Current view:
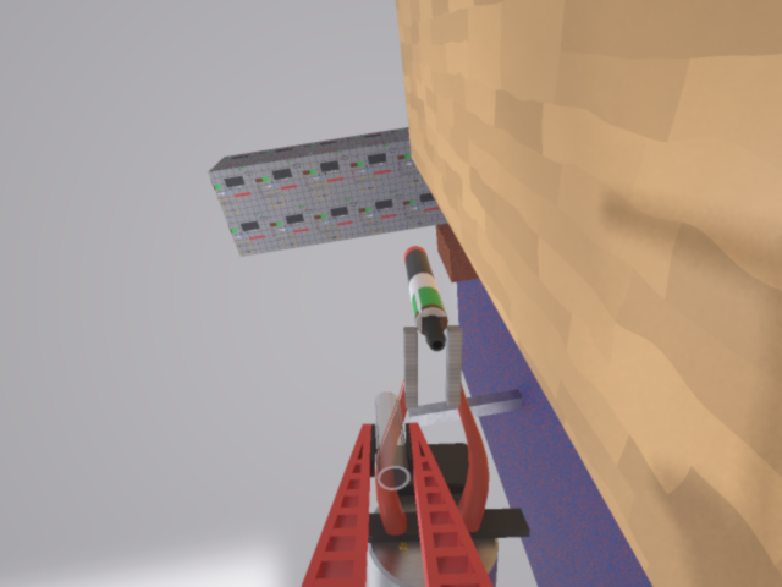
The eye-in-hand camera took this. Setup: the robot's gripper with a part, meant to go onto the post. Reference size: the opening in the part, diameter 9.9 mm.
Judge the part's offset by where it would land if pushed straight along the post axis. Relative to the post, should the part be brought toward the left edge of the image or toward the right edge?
It should be brought toward the right edge.
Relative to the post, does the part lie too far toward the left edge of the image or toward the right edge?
It lies too far toward the left edge.
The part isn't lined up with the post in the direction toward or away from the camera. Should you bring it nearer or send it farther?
Nearer
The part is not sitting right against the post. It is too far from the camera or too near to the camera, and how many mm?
Too far from the camera, by 22 mm.
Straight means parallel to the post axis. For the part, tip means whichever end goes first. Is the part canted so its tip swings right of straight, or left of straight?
Left
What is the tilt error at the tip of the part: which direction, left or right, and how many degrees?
Left, 3°
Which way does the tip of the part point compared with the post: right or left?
Left
